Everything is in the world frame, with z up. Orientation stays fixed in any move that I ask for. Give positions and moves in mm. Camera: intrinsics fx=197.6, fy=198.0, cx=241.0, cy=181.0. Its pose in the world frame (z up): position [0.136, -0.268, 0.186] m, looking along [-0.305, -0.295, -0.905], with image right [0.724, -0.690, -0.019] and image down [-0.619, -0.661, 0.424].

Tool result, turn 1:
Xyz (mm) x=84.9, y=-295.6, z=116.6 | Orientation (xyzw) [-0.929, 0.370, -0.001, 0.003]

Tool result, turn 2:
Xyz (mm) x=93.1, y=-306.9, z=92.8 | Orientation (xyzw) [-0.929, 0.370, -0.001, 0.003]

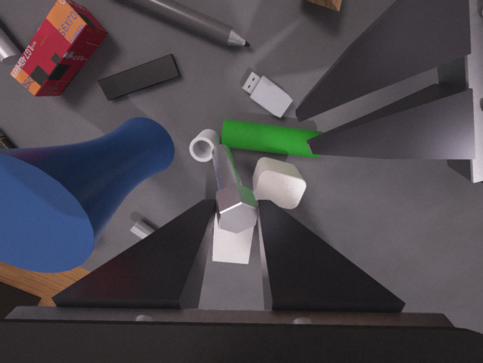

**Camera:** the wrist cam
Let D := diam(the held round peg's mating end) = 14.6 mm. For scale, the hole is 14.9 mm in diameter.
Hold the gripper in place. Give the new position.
x=93.1, y=-306.9, z=92.8

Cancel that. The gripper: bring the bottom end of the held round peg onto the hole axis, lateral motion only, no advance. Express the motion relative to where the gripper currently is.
x=-10.8, y=11.4, z=0.0

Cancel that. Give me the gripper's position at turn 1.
x=84.9, y=-295.6, z=116.6
